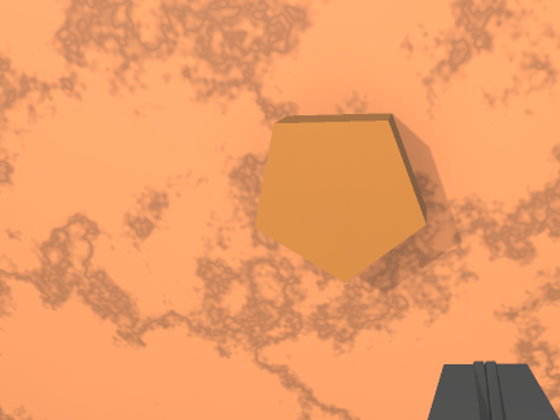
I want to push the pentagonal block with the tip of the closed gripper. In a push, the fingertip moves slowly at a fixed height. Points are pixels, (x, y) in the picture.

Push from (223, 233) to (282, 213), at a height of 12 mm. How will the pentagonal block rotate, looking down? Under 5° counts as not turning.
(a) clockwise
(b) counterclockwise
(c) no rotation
c
